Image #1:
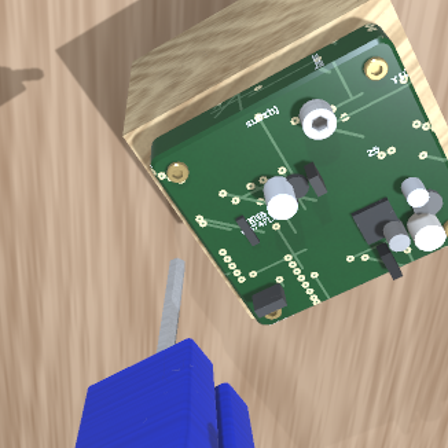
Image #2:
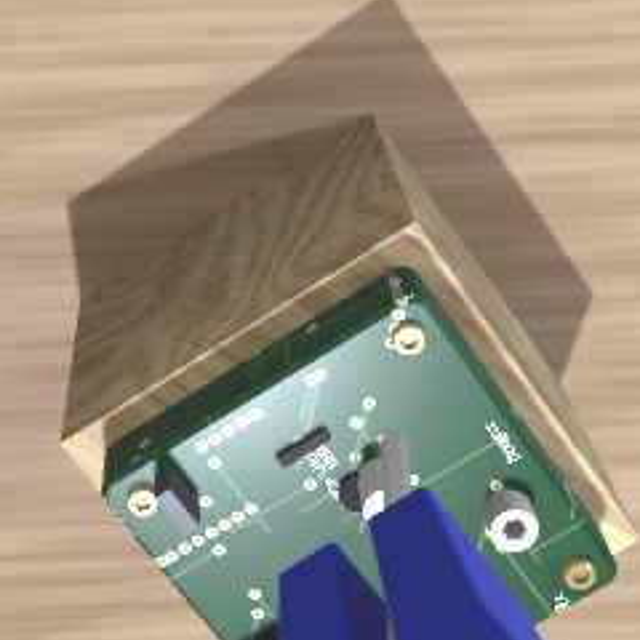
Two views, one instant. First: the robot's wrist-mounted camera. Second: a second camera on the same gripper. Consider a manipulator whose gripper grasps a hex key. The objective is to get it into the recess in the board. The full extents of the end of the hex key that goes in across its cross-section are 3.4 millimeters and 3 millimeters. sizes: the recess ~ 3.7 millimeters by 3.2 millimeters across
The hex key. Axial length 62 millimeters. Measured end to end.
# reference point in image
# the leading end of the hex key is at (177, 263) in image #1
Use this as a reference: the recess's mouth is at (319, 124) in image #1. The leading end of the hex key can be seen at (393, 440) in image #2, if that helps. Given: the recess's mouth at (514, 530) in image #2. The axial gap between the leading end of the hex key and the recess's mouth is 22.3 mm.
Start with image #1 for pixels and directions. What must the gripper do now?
Tilt the hex key's back end 7° right and 5° closer to the camera, pivoting on its tip. Shift the hex key 34.3 mm right and 13.6 mm closer to the camera. Then slide it straight in.
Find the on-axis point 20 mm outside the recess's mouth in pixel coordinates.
(338, 169)
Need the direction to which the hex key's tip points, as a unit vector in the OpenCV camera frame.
[0.09, -0.59, 0.80]
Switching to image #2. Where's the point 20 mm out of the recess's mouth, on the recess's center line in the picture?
(548, 620)
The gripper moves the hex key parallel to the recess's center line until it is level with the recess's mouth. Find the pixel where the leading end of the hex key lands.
(370, 355)
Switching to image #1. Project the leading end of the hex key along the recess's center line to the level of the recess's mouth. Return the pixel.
(176, 205)
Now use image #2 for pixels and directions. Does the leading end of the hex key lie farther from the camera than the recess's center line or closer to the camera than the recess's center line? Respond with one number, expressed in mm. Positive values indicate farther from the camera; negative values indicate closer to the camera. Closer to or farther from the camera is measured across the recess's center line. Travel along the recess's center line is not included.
-35.0
